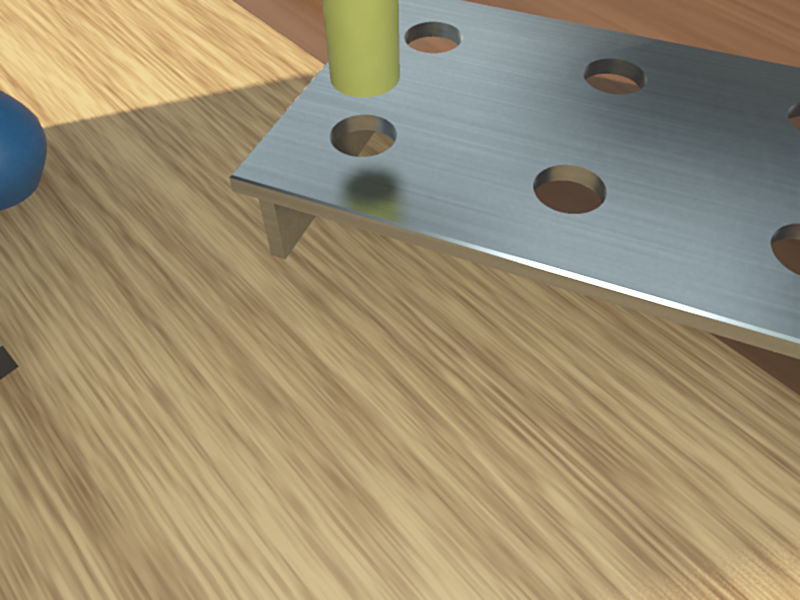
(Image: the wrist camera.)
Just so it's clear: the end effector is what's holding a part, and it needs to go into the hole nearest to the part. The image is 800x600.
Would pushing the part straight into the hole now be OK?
No. Move the part 0.9 mm left. Then push it straight in.
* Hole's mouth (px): (363, 135)
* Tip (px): (365, 76)
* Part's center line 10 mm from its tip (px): (361, 16)
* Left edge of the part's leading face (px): (330, 78)
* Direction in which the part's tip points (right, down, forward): [0.01, 0.63, 0.78]
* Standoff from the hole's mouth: 11.2 mm
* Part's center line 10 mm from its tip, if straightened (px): (361, 16)
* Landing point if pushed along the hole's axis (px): (368, 135)
